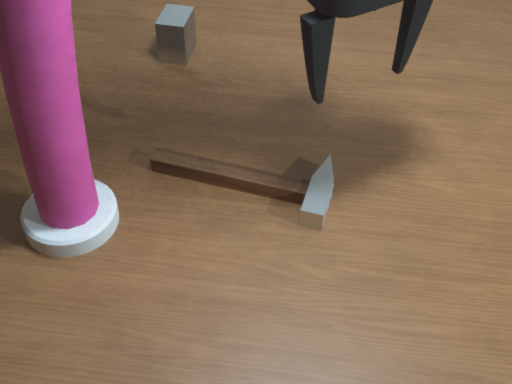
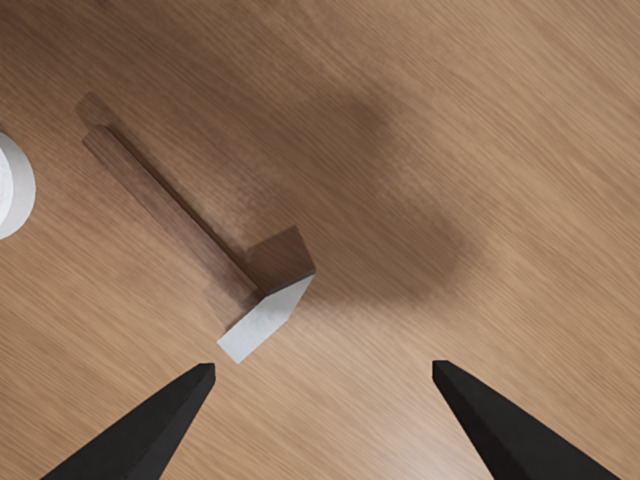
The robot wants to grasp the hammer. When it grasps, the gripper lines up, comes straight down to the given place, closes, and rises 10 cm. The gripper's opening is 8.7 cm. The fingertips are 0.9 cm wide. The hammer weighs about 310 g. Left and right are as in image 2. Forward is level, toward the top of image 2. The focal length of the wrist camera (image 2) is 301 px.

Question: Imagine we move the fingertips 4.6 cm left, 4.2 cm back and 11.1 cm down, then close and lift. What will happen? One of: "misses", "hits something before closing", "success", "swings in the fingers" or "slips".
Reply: slips

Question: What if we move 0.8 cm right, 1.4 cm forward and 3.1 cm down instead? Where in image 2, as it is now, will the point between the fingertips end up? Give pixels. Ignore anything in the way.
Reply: (339, 311)

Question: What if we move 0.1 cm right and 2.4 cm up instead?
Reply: (325, 410)

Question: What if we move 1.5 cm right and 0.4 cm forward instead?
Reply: (361, 362)

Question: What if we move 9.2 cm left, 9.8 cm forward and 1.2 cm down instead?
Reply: (98, 127)

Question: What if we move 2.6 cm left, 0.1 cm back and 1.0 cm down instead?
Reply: (264, 360)

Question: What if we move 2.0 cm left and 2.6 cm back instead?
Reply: (274, 430)

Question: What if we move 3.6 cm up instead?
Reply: (324, 437)

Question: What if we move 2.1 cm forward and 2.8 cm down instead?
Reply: (323, 299)
